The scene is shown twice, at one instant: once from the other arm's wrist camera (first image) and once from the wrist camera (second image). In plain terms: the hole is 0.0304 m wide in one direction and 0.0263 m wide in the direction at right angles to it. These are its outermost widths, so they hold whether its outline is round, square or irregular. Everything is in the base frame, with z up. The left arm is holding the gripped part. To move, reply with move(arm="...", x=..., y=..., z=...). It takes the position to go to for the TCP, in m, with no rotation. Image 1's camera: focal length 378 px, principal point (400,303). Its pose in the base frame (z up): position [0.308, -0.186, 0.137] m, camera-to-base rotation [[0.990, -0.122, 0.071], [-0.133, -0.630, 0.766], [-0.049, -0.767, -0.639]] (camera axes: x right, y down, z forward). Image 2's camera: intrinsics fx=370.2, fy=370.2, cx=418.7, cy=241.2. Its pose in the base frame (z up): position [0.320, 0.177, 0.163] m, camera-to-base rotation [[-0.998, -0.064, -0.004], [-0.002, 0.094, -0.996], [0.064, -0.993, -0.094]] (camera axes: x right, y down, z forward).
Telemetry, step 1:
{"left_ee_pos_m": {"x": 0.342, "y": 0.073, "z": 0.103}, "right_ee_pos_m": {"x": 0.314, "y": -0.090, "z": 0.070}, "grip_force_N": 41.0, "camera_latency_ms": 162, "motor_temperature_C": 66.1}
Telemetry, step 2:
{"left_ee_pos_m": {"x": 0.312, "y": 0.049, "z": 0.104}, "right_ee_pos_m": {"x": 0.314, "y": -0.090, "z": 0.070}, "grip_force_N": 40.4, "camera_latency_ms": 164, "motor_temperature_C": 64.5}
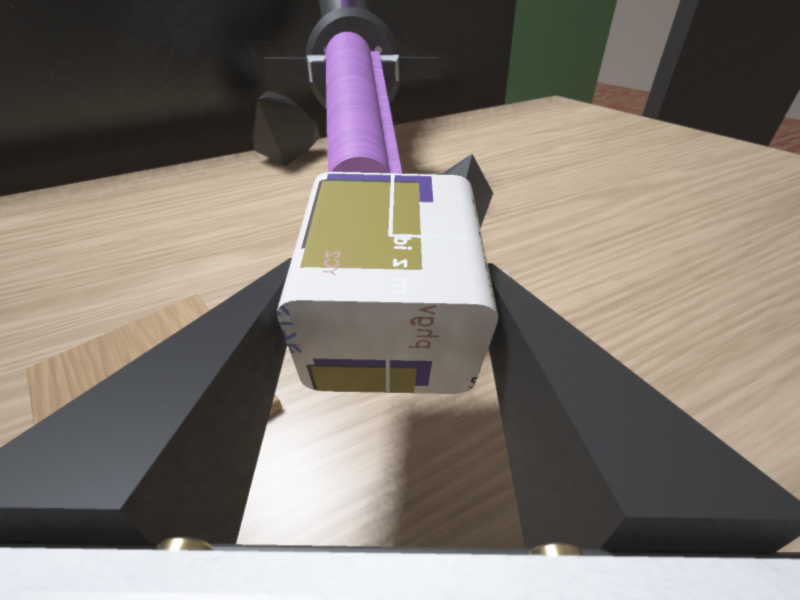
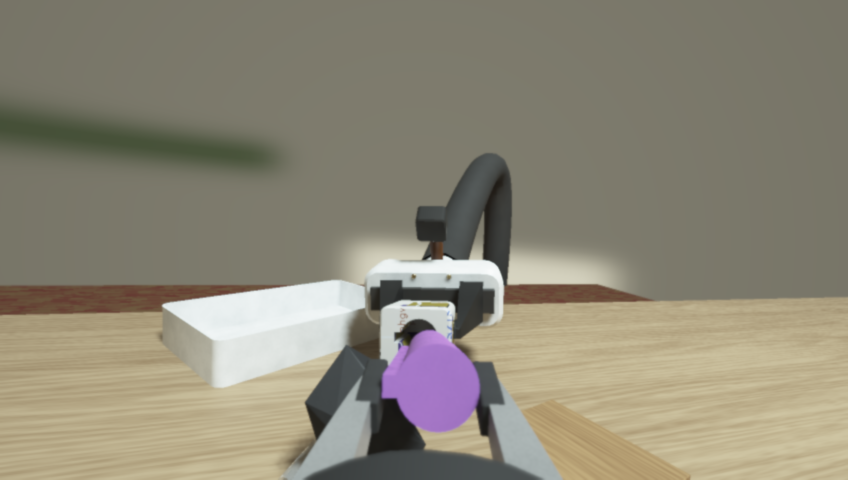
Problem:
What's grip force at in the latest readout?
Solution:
40.4 N
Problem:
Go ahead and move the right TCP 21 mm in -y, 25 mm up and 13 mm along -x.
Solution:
move(arm="right", x=0.301, y=-0.111, z=0.095)
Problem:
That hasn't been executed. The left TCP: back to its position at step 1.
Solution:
move(arm="left", x=0.342, y=0.073, z=0.103)
